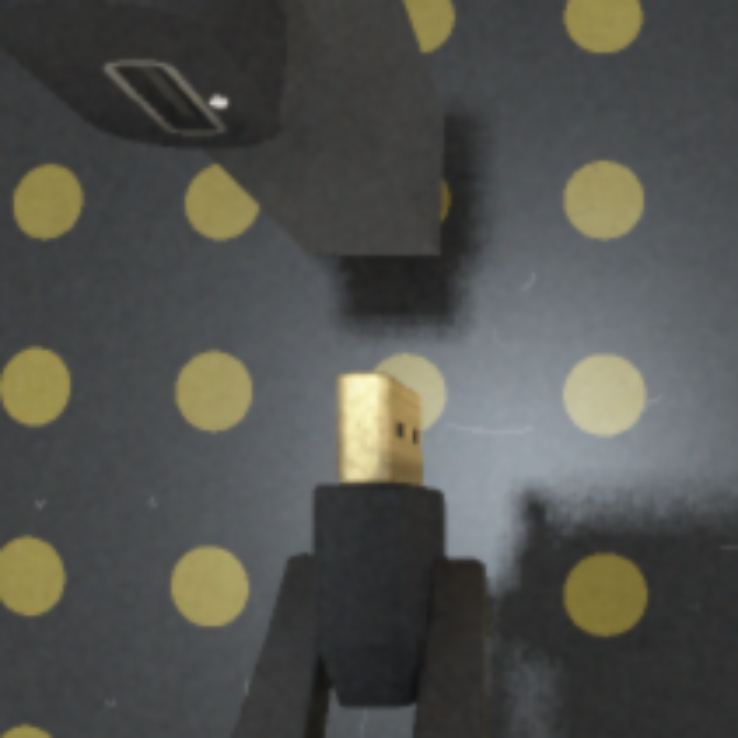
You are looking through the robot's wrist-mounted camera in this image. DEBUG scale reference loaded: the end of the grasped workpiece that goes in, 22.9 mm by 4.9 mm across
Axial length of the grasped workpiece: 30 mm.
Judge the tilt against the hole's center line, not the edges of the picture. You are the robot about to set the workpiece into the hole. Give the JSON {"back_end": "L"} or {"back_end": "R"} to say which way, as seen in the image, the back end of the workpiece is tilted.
{"back_end": "R"}

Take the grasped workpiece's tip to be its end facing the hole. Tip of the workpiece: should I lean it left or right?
Right.

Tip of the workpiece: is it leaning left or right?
Left.

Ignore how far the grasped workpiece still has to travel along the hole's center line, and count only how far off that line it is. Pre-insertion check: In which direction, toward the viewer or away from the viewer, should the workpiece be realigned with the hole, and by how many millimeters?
Away from the viewer, 6 mm

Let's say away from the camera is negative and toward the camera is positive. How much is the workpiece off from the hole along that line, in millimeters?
+6 mm

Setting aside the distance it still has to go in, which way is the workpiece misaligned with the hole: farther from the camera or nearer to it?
Nearer

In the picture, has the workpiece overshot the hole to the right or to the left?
It has overshot to the right.

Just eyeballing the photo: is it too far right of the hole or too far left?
It's too far right.

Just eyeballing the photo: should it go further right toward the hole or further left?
It should go further left.
